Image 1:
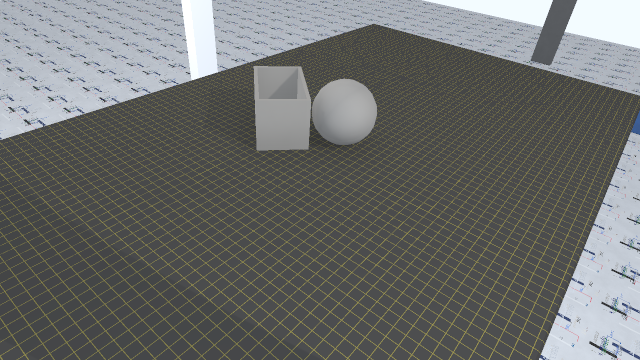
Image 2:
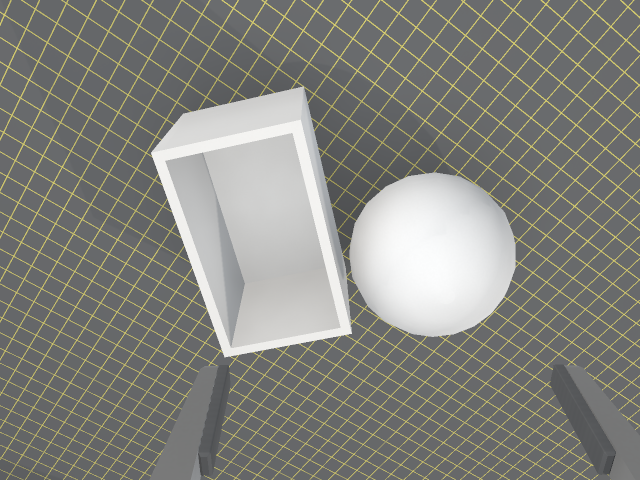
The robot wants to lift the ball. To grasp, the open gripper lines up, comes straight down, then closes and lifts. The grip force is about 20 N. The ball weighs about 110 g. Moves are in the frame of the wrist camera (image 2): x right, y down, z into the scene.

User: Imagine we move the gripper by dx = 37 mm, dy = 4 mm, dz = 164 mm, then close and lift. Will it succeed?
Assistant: No
